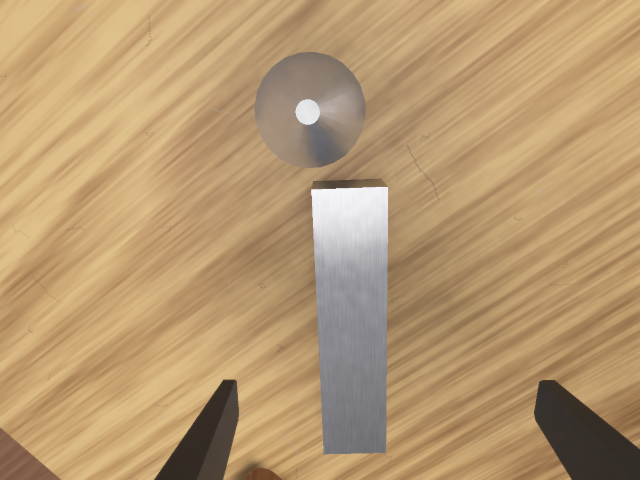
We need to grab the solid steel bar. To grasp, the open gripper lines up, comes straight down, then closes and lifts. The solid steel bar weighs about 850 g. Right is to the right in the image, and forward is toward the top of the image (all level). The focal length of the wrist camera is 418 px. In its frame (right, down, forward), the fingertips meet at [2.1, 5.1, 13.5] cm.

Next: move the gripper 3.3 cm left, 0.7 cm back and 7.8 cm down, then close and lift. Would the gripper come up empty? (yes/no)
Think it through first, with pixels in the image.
Open fingertips: [203, 308] and [393, 308]
Their height above the table: 1.0 cm
Way in: clear.
The fingers overlap it by 1.4 cm from their tips.
Width at the pads: 3.2 cm
Once gripped, the pads press on it head-on.
Weight: about 850 g
Center of mass: [351, 322], 0.7 cm horizontally from the middle of where it's gripped
The pads can hold that.
Answer: no

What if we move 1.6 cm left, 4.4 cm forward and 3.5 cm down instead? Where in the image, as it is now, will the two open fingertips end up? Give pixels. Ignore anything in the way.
[207, 235] and [466, 235]

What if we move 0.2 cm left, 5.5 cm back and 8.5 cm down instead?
[270, 381] and [443, 382]
